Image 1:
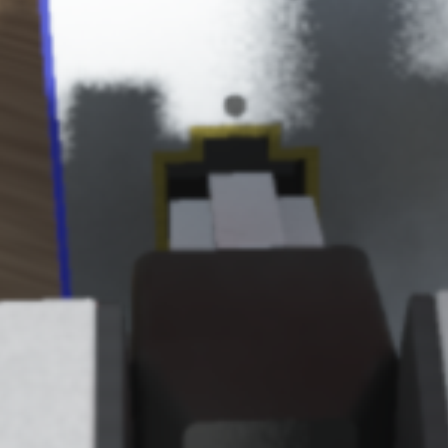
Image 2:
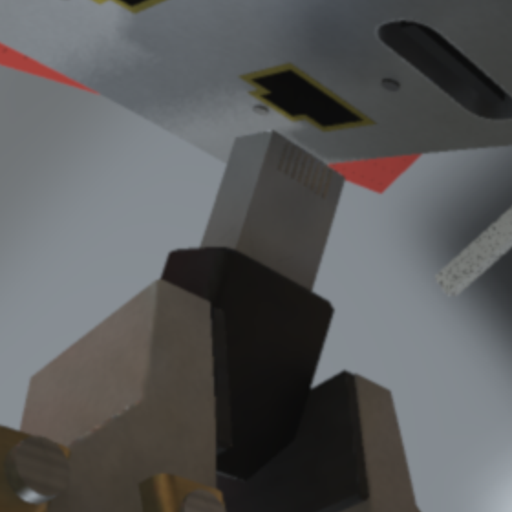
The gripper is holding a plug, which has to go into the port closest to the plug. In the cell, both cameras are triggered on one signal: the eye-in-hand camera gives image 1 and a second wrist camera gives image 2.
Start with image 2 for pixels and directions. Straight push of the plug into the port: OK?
Yes. It's lined up and straight, so push it straight in.
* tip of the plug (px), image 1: (241, 234)
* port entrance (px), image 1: (236, 198)
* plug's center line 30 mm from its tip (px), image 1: (264, 415)
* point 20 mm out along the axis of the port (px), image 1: (247, 297)
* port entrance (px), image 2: (308, 99)
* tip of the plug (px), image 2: (291, 155)
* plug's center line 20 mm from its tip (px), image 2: (240, 318)
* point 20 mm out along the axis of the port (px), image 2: (260, 256)
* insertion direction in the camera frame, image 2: [0.31, -0.95, 0.01]
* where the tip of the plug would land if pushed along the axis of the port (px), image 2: (308, 98)
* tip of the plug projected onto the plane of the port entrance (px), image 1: (237, 201)
